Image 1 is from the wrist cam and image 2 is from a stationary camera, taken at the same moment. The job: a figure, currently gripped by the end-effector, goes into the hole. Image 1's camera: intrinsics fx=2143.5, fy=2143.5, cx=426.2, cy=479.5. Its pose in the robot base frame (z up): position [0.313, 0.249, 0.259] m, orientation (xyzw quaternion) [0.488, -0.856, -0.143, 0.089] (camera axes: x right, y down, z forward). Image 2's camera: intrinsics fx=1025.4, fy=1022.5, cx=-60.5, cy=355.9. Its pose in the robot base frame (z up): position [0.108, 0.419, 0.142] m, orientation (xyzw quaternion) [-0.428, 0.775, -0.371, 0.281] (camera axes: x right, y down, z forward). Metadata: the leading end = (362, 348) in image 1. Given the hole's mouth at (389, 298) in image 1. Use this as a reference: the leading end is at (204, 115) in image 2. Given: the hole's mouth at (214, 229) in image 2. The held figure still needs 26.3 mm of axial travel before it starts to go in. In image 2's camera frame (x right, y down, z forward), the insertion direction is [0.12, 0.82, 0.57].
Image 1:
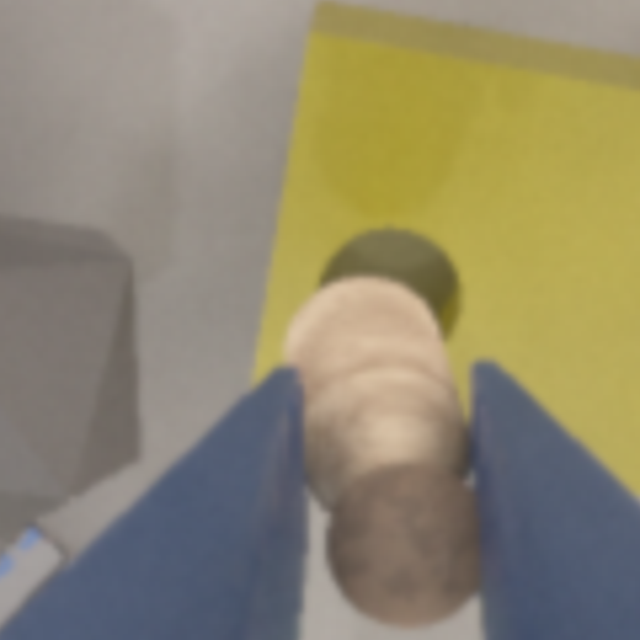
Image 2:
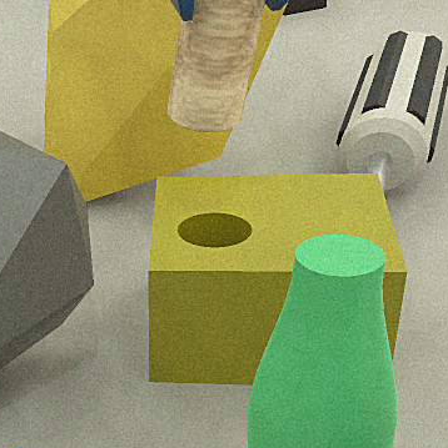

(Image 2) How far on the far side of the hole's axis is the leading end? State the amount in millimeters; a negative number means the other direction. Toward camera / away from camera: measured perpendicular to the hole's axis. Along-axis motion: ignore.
+1.3

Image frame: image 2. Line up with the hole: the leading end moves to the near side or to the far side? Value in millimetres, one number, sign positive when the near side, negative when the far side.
+1.3

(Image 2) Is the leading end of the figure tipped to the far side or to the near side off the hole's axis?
Far side

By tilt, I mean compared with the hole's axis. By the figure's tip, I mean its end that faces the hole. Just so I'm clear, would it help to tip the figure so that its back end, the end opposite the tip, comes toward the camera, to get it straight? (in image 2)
No
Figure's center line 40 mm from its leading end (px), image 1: (407, 535)
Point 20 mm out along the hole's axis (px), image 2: (217, 145)
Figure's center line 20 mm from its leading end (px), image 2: (220, 23)
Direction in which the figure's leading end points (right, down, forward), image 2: [0.02, 0.75, 0.66]
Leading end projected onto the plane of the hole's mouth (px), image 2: (200, 226)
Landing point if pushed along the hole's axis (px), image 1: (365, 283)
